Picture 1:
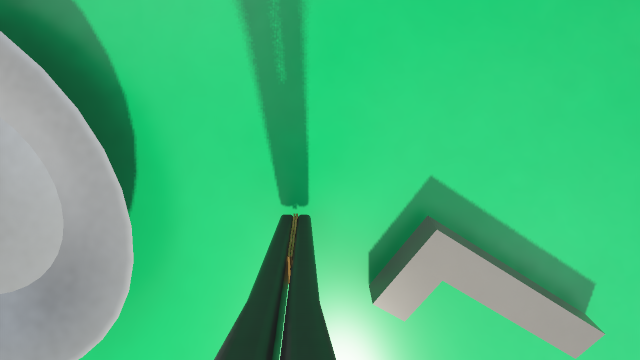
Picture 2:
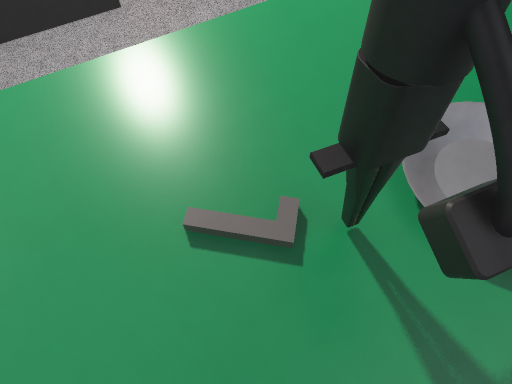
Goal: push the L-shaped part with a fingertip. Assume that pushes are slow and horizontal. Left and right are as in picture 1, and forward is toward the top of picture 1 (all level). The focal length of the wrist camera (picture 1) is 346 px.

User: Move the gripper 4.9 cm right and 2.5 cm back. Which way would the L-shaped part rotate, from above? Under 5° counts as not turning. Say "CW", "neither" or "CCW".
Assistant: neither

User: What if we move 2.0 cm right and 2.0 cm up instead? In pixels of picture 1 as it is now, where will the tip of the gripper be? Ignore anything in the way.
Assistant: (346, 250)
